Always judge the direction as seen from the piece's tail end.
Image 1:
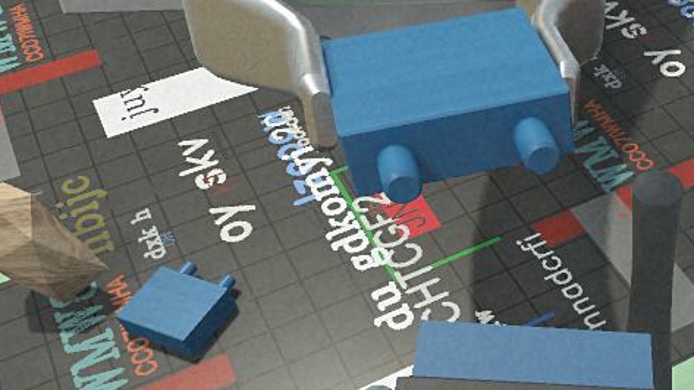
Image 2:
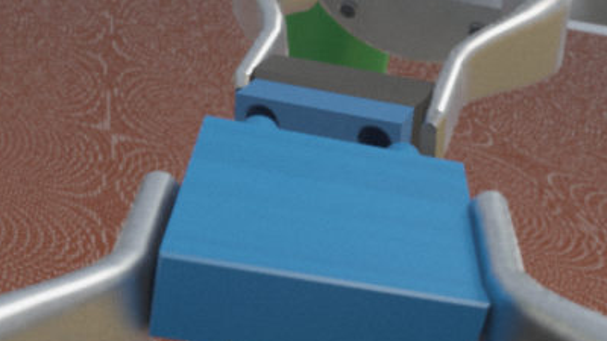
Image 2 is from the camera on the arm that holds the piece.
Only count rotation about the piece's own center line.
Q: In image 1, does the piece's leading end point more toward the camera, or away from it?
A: Toward
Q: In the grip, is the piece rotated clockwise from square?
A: Yes
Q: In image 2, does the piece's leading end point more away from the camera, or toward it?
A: Away
